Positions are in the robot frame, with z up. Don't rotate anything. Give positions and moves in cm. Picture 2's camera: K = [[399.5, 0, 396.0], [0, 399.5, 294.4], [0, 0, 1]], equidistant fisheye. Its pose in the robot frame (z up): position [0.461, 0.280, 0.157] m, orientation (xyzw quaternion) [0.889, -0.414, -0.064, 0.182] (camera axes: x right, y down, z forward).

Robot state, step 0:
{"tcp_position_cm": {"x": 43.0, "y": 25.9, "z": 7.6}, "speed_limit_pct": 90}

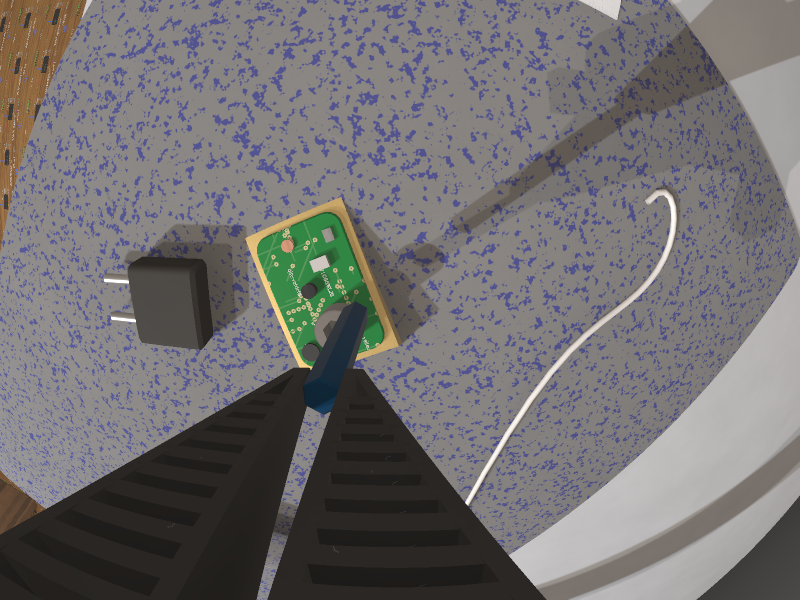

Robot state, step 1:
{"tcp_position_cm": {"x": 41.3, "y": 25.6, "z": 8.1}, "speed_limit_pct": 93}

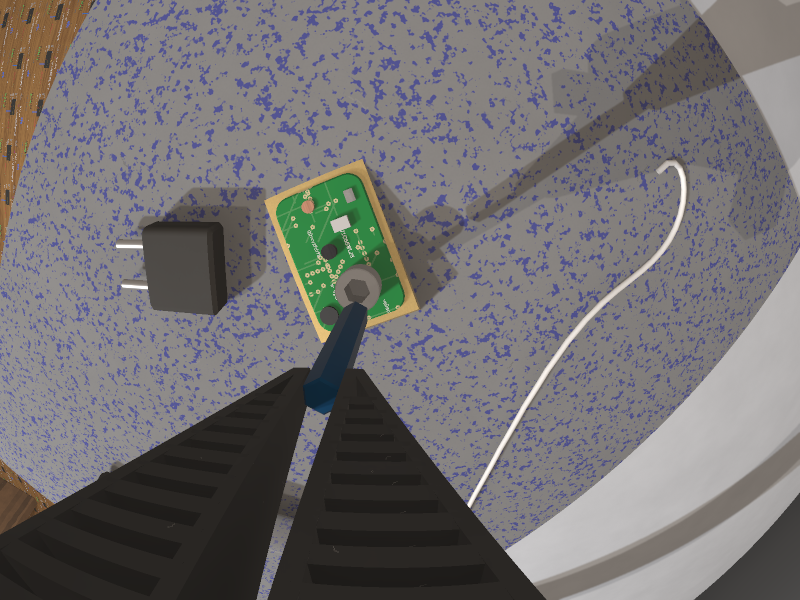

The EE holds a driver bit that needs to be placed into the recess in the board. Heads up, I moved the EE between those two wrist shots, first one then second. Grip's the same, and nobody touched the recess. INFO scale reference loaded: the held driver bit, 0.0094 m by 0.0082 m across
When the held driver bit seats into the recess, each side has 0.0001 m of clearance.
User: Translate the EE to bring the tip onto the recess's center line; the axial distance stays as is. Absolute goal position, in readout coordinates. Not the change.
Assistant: {"x": 41.7, "y": 26.0, "z": 8.0}

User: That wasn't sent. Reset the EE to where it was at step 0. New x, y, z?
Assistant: {"x": 43.0, "y": 25.9, "z": 7.6}
